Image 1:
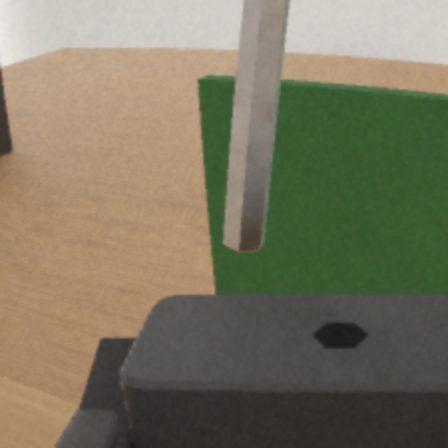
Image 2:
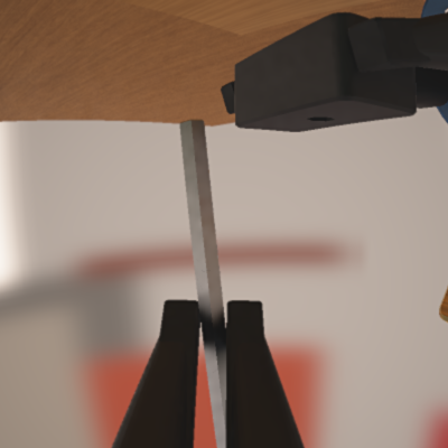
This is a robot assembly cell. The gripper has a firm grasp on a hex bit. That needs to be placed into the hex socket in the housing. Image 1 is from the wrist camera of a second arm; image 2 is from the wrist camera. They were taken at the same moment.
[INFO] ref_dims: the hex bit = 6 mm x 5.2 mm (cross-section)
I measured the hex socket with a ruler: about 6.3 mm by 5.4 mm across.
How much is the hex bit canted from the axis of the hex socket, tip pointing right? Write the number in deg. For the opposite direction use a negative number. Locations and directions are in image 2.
-6
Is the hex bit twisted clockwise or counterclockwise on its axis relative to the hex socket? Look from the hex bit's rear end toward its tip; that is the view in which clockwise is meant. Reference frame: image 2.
Counterclockwise
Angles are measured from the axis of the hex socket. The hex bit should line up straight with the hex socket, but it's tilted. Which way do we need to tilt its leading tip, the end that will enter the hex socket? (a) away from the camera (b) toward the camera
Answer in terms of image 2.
b
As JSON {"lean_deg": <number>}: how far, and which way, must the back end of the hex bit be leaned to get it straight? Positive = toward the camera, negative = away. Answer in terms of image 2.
{"lean_deg": -6}
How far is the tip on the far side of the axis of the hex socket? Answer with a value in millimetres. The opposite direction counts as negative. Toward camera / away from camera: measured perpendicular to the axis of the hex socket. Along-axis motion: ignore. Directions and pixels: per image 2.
+0.6
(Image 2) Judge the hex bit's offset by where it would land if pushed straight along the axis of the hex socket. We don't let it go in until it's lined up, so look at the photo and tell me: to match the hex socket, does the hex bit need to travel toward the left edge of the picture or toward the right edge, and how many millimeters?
Toward the right edge, 27.6 mm
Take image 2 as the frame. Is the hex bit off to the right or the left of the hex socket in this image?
The left
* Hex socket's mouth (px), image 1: x=340, y=335
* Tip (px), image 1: x=243, y=244
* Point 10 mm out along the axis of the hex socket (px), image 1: x=339, y=250
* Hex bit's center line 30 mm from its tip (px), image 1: x=263, y=28
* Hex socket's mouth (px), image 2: x=320, y=119
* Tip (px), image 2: x=192, y=122
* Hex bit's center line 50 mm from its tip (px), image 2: x=216, y=349
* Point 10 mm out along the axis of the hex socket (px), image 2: x=321, y=165
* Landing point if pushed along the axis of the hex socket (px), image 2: x=192, y=120
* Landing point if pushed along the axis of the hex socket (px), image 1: x=244, y=247
